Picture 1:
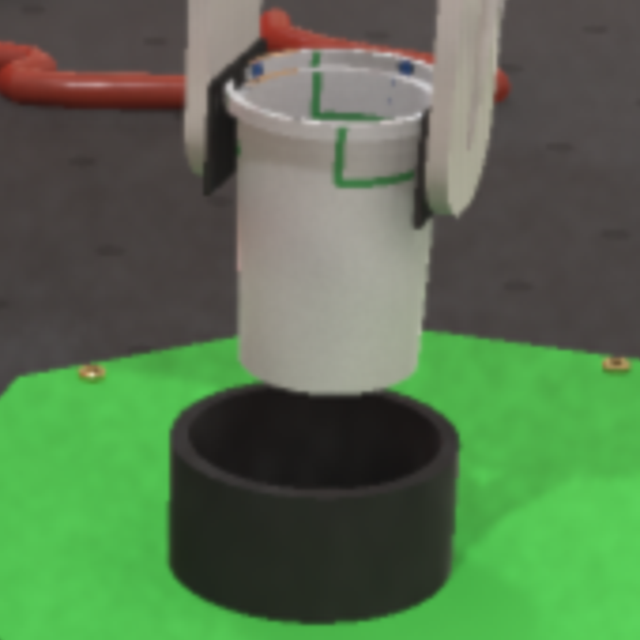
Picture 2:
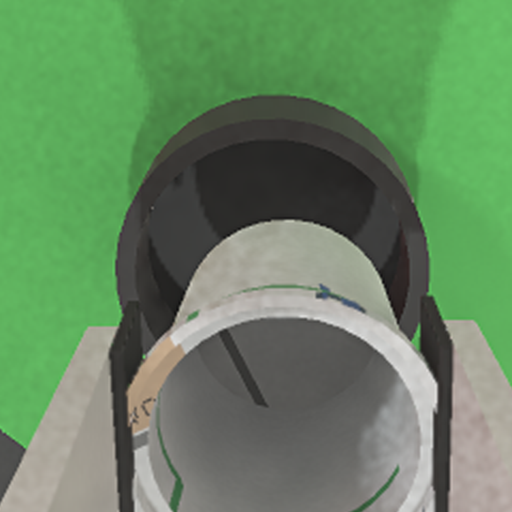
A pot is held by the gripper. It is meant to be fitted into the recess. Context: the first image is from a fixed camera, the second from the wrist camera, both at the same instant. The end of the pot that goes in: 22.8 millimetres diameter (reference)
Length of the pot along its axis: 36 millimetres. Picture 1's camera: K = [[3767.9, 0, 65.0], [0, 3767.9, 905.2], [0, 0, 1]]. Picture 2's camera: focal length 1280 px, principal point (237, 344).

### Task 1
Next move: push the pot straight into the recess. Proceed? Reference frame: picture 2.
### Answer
Yes. It's lined up and straight, so guide it straight in.
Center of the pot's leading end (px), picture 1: (328, 358)
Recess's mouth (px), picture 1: (314, 436)
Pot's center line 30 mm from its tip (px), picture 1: (339, 131)
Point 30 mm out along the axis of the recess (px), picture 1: (324, 216)
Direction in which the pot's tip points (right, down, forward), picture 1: [-0.01, 0.86, 0.52]
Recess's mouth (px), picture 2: (271, 275)
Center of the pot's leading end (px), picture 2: (286, 319)
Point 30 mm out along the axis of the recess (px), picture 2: (266, 365)
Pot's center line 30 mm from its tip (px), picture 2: (284, 428)
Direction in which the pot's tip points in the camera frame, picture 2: [0.04, -0.34, 0.94]
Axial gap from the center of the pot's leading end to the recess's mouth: 11.8 mm
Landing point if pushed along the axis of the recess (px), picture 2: (286, 288)
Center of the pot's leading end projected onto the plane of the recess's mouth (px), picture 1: (324, 443)
